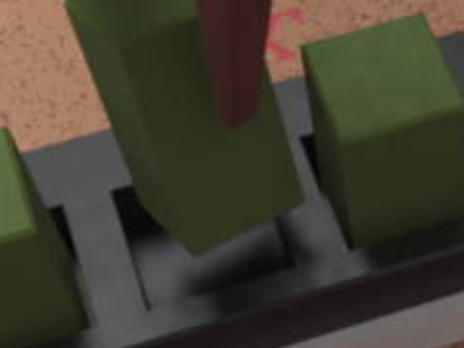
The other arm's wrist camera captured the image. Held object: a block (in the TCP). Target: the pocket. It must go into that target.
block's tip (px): (223, 206)
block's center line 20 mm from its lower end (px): (189, 104)
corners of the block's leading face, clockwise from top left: (147, 207), (247, 159), (301, 205), (196, 257)
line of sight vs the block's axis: 58.4°
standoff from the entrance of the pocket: 6 mm
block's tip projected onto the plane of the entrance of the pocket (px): (228, 224)
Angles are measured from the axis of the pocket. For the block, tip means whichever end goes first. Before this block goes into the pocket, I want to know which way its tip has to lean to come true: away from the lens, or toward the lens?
Away from the lens
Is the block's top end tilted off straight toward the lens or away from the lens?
Away from the lens, 21.7 degrees.
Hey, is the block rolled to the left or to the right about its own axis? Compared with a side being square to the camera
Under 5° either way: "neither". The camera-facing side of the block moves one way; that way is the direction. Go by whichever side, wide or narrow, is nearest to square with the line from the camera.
right
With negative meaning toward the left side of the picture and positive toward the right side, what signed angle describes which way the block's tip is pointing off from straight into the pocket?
+2.3°
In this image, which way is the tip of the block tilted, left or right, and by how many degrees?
Right, 2.3 degrees
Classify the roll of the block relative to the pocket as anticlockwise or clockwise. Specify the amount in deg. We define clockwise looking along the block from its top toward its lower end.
15.6° anticlockwise
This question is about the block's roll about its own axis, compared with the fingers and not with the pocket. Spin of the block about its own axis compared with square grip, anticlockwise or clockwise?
clockwise
